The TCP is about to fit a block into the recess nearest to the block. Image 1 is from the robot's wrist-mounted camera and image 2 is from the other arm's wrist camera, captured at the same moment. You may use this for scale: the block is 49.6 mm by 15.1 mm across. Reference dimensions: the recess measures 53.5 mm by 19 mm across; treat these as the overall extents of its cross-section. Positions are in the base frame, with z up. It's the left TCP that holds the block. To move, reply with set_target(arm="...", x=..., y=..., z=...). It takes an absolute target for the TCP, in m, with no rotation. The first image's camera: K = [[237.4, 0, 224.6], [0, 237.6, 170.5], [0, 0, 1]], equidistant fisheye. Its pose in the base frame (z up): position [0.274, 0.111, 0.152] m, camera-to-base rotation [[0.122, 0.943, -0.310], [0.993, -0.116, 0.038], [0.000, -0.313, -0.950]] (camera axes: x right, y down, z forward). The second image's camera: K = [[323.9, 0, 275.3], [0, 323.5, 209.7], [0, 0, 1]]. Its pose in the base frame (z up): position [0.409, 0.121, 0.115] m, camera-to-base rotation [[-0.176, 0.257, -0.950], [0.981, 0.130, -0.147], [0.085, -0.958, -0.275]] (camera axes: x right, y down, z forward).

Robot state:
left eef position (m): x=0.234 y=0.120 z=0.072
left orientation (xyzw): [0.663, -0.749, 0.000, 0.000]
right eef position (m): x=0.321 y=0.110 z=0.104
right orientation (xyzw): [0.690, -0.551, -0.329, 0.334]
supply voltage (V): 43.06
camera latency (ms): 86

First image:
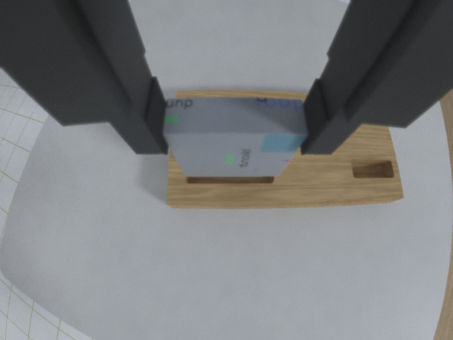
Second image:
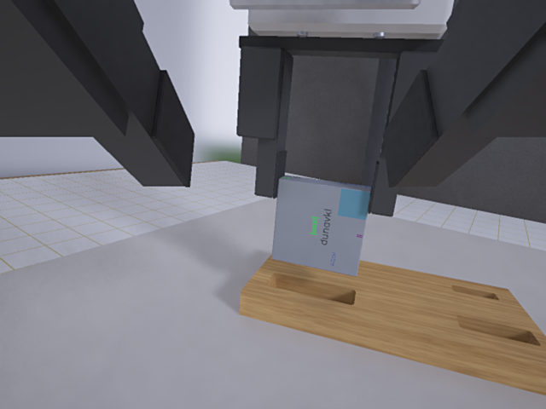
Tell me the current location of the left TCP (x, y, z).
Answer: x=0.234 y=0.120 z=0.072

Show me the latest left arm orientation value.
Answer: [0.663, -0.749, 0.000, 0.000]
